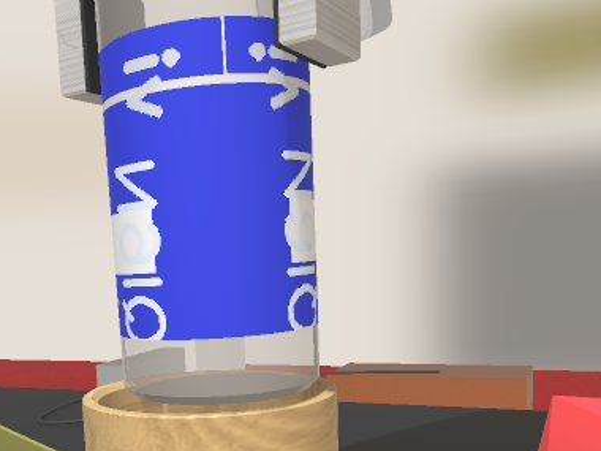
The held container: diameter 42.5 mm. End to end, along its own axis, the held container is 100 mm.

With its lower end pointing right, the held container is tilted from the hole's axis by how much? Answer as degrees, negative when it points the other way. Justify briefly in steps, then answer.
Lower end at (221, 387)
50 mm back along its center line: (207, 152)
If it were straight, that would be at (210, 152)
The difference has a component of 2.5 px left
At about 4.8 px/mm, that's 2.5 / 4.8 = 0.5 mm
Its tail end leans asin(0.5 / 50) = 1° that way, so its lower end points right
Answer: 1
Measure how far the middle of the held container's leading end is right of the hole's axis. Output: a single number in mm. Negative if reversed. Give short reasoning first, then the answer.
Lower end at (221, 387), hole at (207, 389)
Gap along the axis ≈ 1.5 mm
Pushed straight in, it lands at (221, 393)
Its miss has a component of 13.9 px right
Scale that way ≈ 4.46 px/mm
Offset = 13.9 / 4.46 = 3.1 mm
Answer: 3.1
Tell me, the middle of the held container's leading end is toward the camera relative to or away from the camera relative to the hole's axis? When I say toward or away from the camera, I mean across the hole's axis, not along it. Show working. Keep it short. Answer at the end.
Lower end at (221, 387), hole at (207, 389)
Gap along the axis ≈ 1.5 mm
Pushed straight in, it lands at (221, 393)
Its miss has a component of 4.9 px toward the camera
Scale that way ≈ 0.8 px/mm
Offset = 4.9 / 0.8 = 6.1 mm
Answer: toward
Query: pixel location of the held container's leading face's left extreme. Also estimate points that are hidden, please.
(134, 391)
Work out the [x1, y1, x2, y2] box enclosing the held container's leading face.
[135, 372, 309, 405]
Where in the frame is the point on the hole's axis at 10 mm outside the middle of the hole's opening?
(205, 345)
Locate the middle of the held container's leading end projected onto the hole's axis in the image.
(207, 383)
